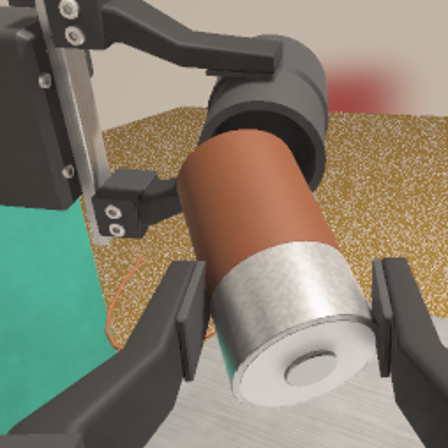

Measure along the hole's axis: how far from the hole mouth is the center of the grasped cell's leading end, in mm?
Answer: 18.9 mm

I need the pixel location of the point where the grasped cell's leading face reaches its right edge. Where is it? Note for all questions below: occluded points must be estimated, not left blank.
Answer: (292, 173)

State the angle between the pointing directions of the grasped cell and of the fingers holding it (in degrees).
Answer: 28

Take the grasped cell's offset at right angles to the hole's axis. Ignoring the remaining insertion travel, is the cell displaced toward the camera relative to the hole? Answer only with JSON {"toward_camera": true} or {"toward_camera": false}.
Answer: {"toward_camera": true}

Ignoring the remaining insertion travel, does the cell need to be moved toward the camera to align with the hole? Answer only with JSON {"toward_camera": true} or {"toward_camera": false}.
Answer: {"toward_camera": false}

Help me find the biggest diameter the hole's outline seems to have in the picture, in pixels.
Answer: 110

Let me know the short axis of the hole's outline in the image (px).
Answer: 95

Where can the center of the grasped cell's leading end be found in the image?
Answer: (237, 176)

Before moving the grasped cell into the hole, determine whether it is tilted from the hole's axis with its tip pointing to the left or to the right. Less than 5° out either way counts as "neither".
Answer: Left

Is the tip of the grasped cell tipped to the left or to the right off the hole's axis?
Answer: Left

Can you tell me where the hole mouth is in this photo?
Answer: (261, 160)

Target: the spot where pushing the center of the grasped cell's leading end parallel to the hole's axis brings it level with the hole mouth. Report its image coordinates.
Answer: (244, 145)

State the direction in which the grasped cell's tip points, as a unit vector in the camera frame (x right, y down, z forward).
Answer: [-0.36, -0.66, 0.66]

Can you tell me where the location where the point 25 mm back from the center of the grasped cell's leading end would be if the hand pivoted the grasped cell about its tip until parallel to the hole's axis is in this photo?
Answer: (225, 229)

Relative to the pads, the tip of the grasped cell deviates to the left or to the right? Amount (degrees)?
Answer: 19° left

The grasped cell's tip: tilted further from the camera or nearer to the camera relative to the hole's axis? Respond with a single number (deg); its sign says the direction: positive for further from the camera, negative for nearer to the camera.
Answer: -8

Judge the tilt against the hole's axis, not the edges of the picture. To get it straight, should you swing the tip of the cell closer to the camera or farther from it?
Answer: farther
